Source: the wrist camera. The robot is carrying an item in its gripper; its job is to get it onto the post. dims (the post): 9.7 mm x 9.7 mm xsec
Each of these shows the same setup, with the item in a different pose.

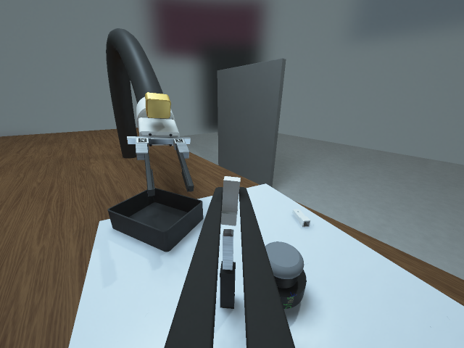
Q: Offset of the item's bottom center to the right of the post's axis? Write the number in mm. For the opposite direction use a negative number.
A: 0.1
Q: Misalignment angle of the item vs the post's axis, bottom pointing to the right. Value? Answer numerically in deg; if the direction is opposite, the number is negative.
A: -4
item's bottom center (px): (228, 220)
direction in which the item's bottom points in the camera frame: [-0.08, 0.92, 0.37]
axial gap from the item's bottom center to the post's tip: 10.8 mm

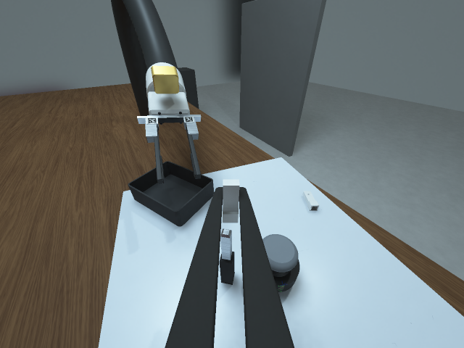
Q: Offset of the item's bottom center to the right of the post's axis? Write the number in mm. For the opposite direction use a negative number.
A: 4.4
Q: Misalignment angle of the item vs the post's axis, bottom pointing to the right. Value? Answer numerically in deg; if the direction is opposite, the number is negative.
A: -2
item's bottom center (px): (230, 217)
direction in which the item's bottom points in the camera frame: [-0.02, 0.82, 0.57]
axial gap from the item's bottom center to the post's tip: 19.3 mm

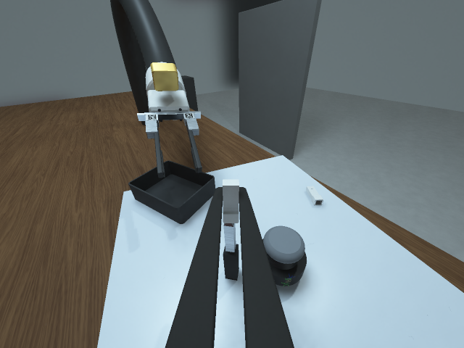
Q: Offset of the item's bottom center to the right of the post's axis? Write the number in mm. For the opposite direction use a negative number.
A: 1.7
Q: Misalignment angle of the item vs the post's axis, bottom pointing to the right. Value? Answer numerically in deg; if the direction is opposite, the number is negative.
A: -2
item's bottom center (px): (230, 217)
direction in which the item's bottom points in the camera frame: [0.00, 0.82, 0.57]
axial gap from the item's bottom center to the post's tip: 5.2 mm

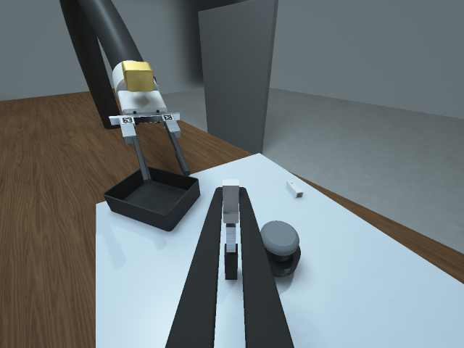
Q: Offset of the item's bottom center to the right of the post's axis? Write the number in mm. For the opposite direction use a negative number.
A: 0.0
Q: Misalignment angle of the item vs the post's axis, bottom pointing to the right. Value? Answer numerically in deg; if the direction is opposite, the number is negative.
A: 0
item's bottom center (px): (230, 217)
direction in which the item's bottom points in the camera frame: [0.00, 0.82, 0.57]
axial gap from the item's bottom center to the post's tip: 6.2 mm

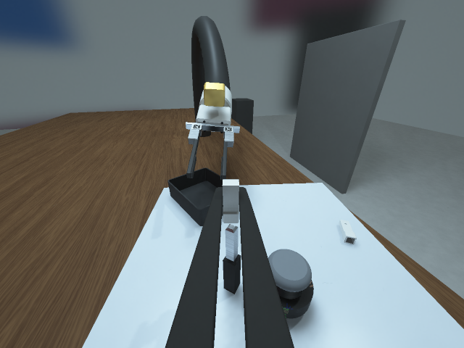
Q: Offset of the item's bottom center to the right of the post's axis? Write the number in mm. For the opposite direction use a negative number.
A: -0.7
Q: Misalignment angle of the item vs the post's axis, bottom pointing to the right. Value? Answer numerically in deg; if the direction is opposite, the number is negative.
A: 0
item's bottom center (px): (230, 217)
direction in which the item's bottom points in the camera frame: [0.00, 0.82, 0.57]
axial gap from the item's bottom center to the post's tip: 13.5 mm

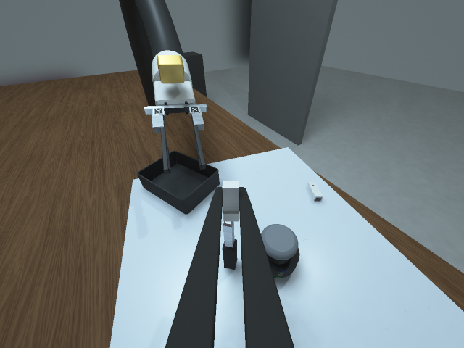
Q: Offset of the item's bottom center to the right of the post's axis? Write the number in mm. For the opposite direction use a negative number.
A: 3.1
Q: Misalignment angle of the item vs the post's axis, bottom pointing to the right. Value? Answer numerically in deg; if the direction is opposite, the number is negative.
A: -1
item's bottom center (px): (231, 215)
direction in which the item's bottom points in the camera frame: [0.00, 0.76, 0.65]
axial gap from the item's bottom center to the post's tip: 17.8 mm

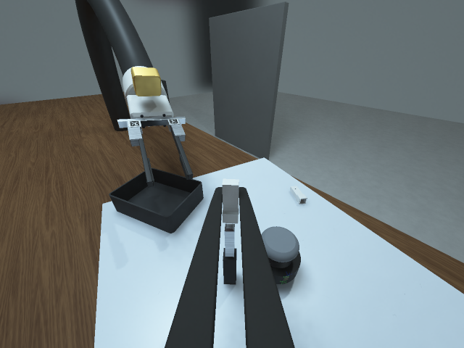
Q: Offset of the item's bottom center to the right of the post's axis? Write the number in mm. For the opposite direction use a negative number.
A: 1.2
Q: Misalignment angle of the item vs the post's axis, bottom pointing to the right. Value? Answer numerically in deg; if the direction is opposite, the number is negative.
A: 0
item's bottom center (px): (230, 217)
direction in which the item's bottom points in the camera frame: [0.00, 0.83, 0.55]
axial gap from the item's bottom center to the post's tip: 11.0 mm

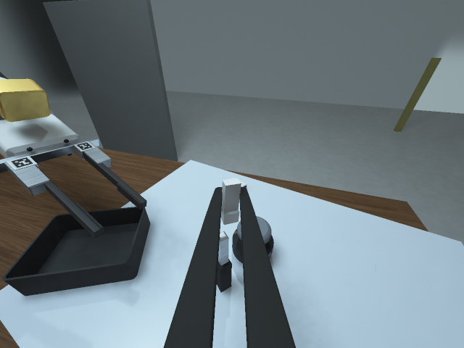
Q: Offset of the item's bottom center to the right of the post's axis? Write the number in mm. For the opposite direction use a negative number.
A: 6.6
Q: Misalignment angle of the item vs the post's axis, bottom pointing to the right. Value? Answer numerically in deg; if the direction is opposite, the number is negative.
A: -3
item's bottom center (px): (228, 217)
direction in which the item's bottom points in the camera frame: [-0.07, 0.84, 0.53]
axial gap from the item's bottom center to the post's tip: 19.3 mm
